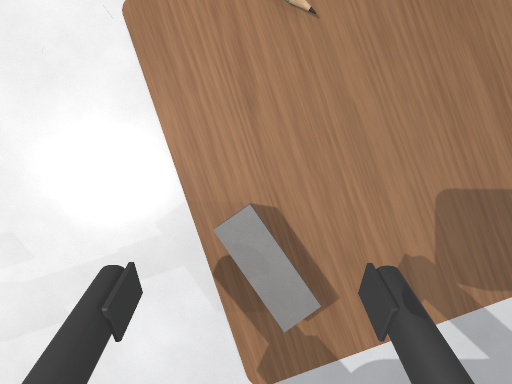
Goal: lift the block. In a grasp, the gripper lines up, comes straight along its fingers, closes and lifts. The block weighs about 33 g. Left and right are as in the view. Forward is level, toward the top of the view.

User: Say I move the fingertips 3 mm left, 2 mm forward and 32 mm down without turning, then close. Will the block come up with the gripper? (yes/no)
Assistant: no

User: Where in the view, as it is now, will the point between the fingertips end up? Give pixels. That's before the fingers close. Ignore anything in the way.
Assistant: (245, 253)

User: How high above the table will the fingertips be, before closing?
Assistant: 23 mm
